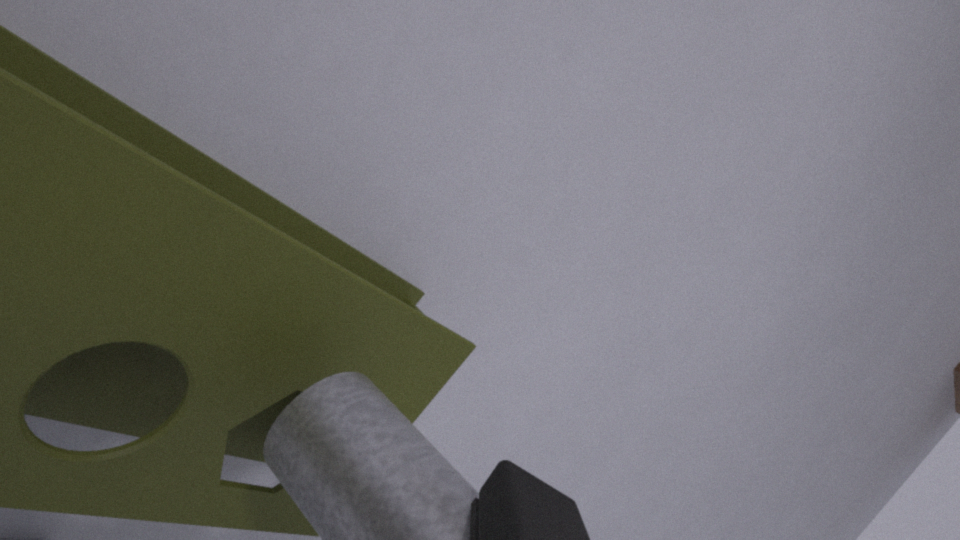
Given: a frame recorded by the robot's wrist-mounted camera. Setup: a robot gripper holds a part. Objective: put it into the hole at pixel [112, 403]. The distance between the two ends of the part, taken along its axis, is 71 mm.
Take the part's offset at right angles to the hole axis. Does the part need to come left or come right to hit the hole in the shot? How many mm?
Left, 27.5 mm
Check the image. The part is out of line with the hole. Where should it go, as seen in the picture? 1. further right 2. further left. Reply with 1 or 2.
2
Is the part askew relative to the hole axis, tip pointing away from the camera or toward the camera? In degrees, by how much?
Toward, 6°
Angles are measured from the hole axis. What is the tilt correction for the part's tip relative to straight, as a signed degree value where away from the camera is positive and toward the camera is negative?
+6°
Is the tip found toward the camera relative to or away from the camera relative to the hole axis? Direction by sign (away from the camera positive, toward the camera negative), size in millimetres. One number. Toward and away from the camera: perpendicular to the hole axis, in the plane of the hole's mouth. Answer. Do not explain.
12.8
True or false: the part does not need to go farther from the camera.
True
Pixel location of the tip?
(321,422)
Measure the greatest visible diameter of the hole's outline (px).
169 px
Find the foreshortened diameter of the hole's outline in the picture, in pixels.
106 px
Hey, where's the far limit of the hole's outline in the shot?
(139,446)
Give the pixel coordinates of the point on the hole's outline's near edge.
(82,353)
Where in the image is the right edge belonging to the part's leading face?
(372,388)
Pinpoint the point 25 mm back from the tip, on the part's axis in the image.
(409,526)
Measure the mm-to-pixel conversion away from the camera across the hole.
4.8
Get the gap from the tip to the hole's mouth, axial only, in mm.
12.3 mm
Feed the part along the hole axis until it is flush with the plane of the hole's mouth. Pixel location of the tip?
(295,379)
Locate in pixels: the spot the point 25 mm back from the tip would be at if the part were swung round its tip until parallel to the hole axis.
(387,531)
